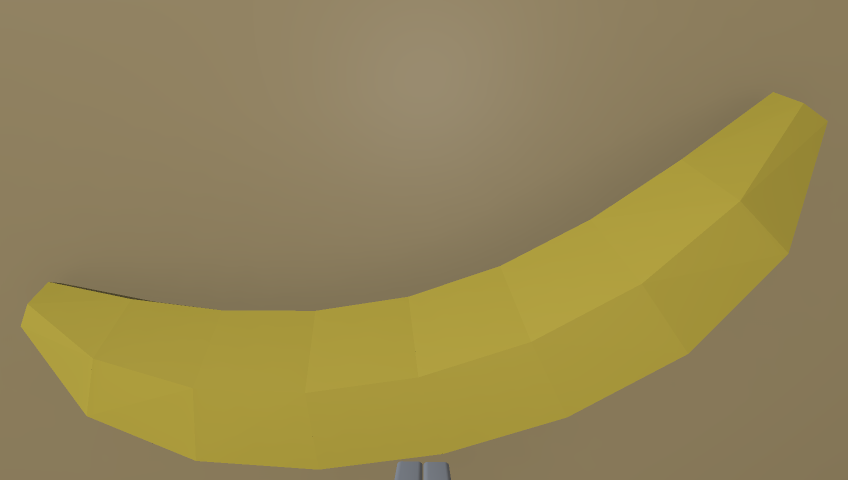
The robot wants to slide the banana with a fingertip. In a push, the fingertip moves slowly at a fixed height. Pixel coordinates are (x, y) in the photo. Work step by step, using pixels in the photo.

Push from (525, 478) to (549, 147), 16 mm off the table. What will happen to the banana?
Center of mass: (421, 336)
Looking along the push, its line passes 23 mm right of the center of mass.
Pushing on the right turns it counterclockwise.
Answer: It slides, and turns counterclockwise by about 40° (seen from above).
